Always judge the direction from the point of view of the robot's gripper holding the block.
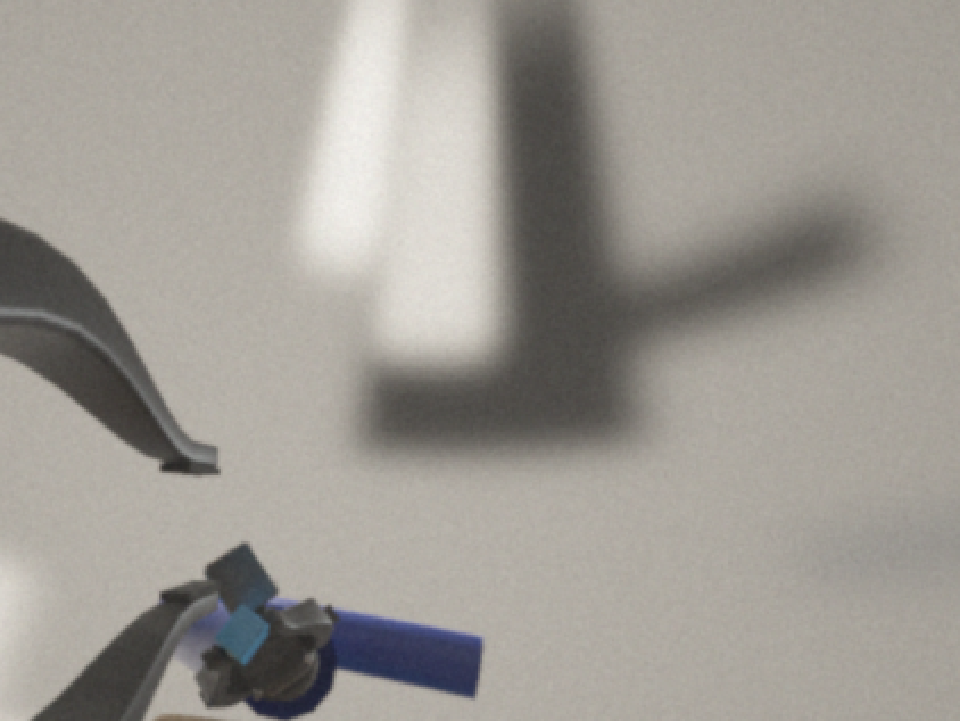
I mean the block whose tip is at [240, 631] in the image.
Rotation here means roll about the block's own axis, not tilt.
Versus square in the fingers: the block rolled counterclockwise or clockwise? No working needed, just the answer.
Clockwise
